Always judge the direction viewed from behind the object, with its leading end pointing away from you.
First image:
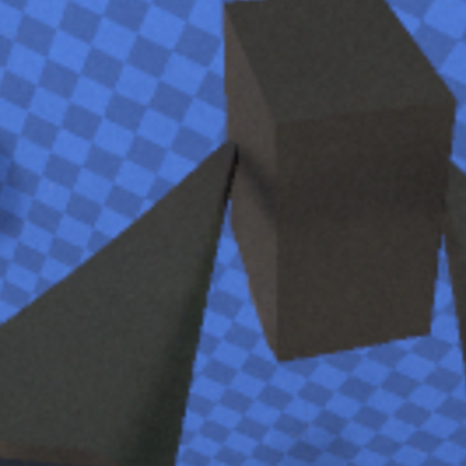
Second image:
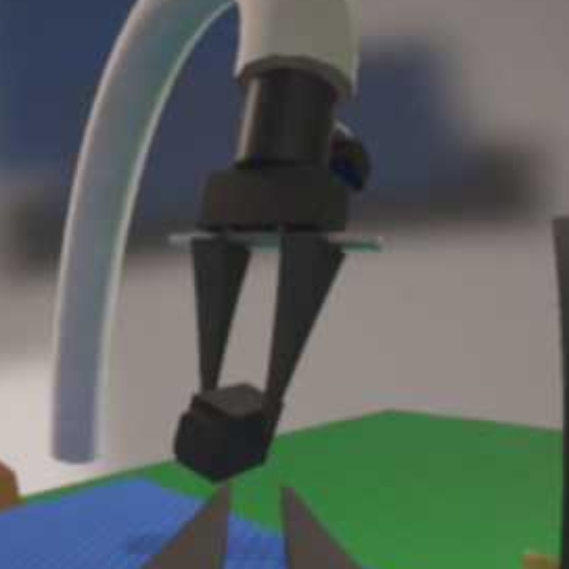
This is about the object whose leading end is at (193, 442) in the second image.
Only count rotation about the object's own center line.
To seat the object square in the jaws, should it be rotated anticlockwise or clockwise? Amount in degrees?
clockwise, 17°
